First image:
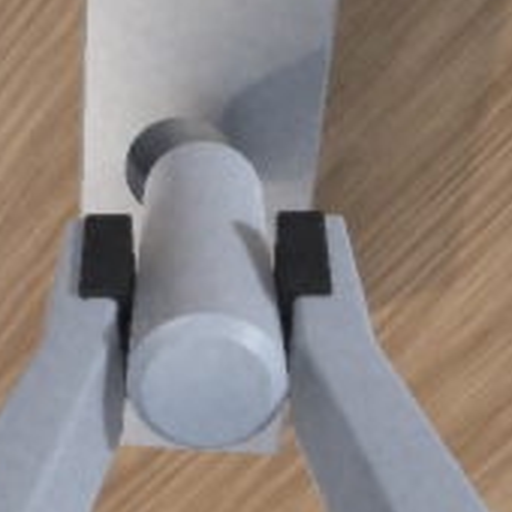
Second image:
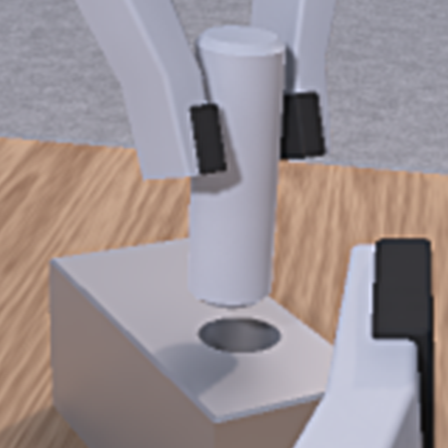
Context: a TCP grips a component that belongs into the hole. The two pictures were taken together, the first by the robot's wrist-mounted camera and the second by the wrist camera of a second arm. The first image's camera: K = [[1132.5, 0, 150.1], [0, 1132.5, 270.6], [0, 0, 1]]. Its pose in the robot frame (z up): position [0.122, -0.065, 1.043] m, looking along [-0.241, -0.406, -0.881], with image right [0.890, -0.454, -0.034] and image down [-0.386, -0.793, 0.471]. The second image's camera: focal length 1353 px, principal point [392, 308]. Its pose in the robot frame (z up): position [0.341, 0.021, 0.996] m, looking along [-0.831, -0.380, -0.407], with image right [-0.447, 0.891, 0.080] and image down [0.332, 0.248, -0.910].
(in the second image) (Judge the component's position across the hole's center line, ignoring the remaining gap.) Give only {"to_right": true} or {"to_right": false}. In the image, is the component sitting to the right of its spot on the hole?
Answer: {"to_right": false}
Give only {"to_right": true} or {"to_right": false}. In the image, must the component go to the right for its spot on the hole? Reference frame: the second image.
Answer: {"to_right": true}
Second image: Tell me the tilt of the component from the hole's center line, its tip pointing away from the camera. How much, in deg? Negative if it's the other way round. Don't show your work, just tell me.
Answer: 1.1
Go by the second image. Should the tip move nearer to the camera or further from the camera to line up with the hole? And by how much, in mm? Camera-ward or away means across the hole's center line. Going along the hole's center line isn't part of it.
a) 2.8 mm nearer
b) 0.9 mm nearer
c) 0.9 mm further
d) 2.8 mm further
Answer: d
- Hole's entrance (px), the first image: [180, 169]
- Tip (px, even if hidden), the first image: [202, 192]
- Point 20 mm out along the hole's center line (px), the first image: [179, 216]
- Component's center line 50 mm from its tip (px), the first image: [205, 338]
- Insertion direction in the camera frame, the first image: [0.03, -0.47, 0.88]
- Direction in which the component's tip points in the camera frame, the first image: [0.03, -0.45, 0.89]
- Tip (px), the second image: [229, 294]
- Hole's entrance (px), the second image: [239, 334]
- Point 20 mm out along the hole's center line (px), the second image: [242, 259]
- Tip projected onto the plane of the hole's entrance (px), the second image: [227, 339]
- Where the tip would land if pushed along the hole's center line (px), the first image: [202, 165]
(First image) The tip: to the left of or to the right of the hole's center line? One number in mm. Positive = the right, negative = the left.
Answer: 3.9
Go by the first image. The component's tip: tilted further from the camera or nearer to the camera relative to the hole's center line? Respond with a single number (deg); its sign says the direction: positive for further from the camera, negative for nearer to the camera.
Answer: 1.2
